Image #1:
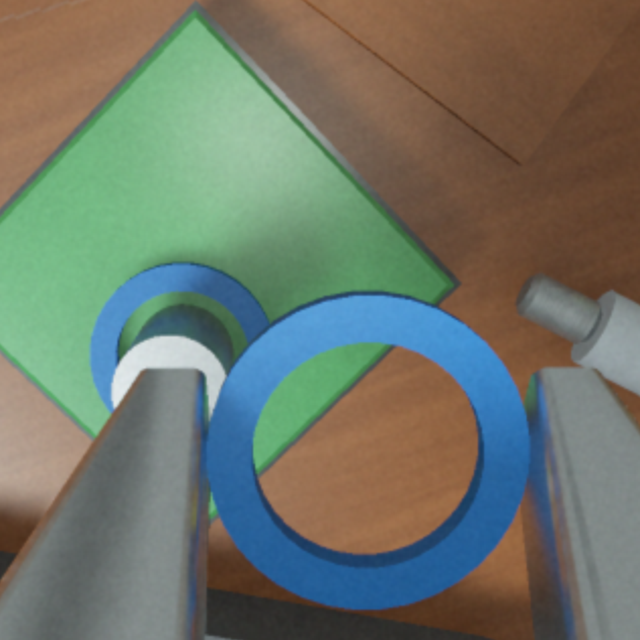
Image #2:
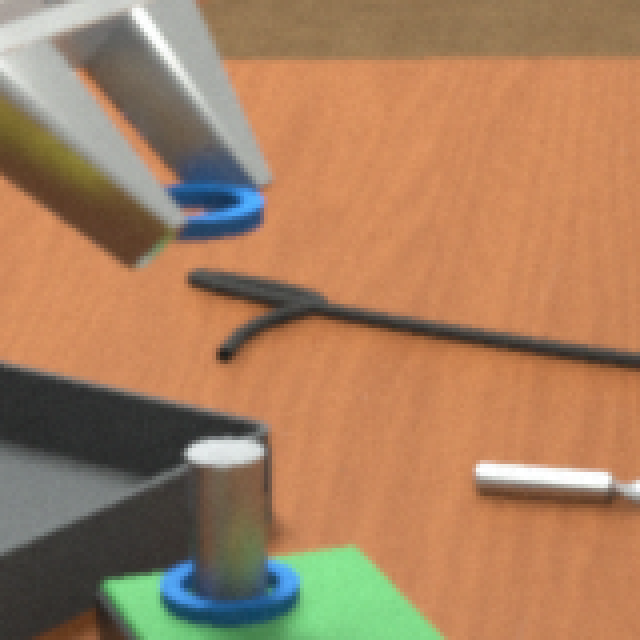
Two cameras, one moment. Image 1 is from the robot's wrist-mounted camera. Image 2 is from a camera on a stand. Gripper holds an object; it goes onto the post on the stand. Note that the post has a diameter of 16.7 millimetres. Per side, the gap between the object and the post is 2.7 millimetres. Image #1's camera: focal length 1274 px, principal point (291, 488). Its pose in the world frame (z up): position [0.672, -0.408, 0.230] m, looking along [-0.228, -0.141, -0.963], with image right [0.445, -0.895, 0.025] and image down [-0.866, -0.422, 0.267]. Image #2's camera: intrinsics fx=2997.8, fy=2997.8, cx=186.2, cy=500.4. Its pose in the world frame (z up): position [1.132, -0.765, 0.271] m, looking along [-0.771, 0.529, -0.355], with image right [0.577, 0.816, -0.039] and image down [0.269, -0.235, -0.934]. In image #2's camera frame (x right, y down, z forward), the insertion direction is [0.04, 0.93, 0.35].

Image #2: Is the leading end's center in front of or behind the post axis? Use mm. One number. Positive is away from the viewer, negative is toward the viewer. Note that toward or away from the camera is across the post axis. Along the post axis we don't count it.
-23.2
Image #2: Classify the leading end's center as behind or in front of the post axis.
In front
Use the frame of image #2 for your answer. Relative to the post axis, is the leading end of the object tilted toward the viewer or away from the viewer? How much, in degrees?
1° toward
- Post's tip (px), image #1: (170, 393)
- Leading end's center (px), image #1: (365, 447)
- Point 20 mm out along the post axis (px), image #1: (160, 424)
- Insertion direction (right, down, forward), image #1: [-0.03, -0.27, 0.96]
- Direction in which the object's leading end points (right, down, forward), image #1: [0.00, -0.27, 0.96]
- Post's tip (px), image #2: (225, 451)
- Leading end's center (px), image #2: (188, 223)
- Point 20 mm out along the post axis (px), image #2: (221, 364)
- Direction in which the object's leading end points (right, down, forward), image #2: [0.03, 0.94, 0.33]
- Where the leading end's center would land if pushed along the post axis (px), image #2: (199, 490)
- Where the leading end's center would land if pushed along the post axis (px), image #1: (332, 351)
